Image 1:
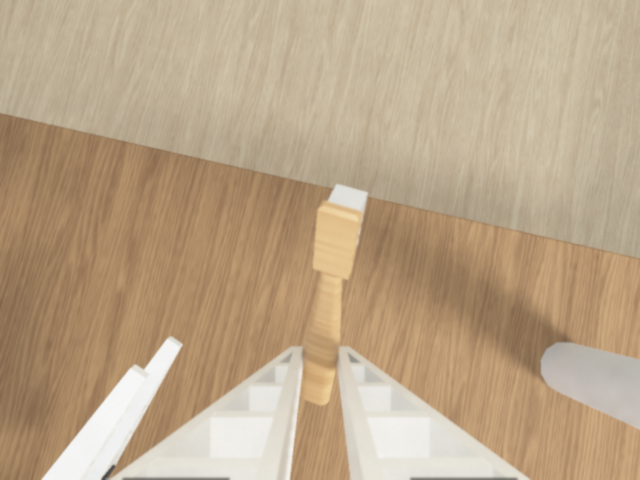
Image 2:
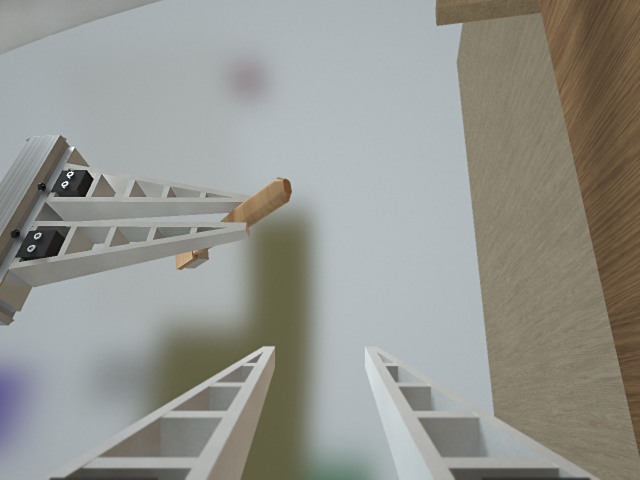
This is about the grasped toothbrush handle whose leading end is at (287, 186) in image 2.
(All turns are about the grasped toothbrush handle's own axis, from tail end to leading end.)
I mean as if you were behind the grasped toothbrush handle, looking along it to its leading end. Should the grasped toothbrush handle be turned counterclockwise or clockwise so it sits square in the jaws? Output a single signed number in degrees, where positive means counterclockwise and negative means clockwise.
19.7
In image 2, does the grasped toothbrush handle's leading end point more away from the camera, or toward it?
Toward
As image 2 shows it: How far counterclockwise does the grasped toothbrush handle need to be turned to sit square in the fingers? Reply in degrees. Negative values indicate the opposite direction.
-19.7
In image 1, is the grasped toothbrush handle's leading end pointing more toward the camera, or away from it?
Away
